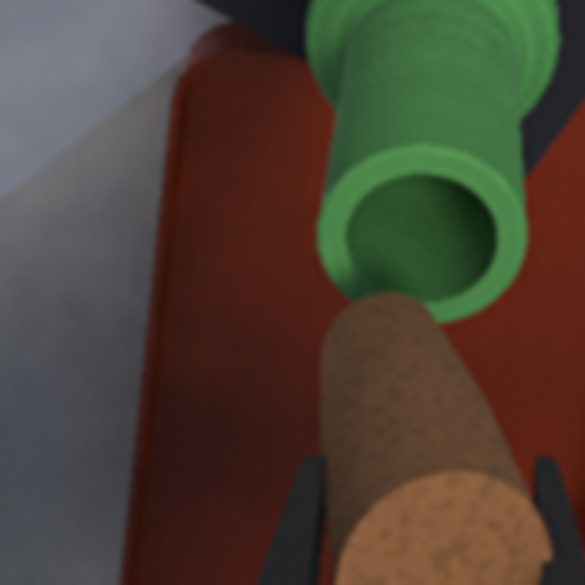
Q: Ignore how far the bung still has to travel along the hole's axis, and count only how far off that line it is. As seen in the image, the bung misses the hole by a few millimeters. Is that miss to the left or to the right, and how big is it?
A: To the left, 4 mm

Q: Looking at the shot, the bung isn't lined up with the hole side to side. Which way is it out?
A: Left

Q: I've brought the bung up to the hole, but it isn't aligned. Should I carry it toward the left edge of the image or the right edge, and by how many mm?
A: The right edge, 4 mm

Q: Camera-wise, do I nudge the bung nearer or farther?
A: nearer

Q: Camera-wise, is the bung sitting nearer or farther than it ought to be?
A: farther

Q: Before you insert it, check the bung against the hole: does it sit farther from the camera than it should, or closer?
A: Farther

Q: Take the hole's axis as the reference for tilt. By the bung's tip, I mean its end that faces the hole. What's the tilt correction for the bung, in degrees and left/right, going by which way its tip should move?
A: 10° right

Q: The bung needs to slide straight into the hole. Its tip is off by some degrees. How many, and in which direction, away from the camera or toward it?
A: 14 degrees, away from the camera.

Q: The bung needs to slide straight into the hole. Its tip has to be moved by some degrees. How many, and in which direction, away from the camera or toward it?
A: 14 degrees, toward the camera.

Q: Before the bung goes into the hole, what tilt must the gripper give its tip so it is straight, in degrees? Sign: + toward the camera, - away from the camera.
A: +14°
